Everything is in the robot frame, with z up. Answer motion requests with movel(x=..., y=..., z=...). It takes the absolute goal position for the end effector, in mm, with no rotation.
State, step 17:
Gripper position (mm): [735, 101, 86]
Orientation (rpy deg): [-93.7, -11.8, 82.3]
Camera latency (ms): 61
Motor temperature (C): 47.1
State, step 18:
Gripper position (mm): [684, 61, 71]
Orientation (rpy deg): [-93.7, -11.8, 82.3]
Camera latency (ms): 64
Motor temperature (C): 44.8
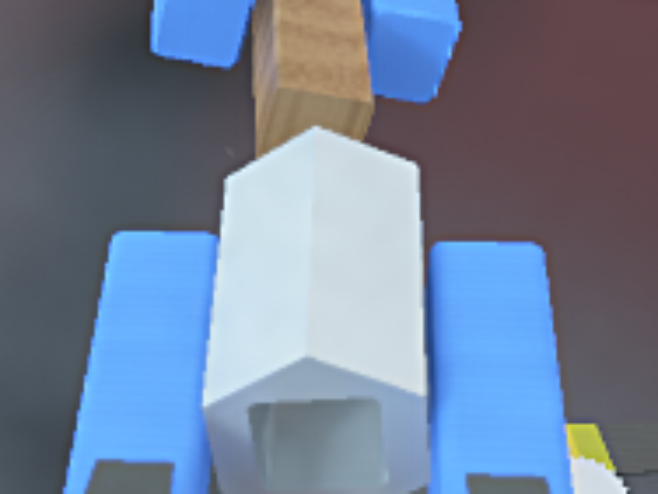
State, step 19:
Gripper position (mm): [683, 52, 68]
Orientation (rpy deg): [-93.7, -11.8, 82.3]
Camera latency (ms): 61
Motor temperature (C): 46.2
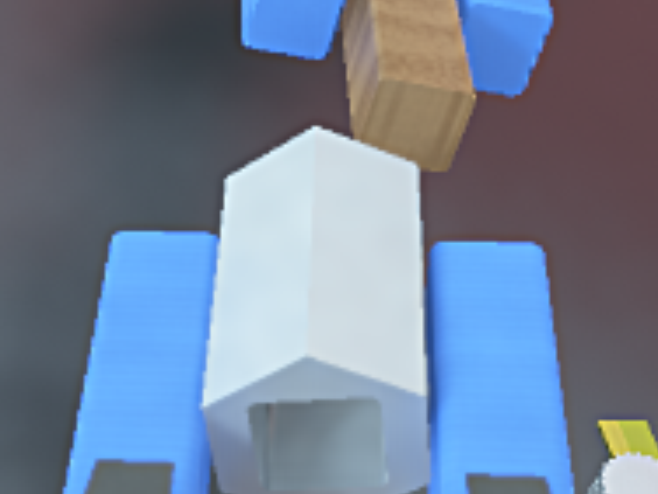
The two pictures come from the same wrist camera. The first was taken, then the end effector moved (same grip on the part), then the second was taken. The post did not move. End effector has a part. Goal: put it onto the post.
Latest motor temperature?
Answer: 46.2 C
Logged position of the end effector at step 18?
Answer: [684, 61, 71]
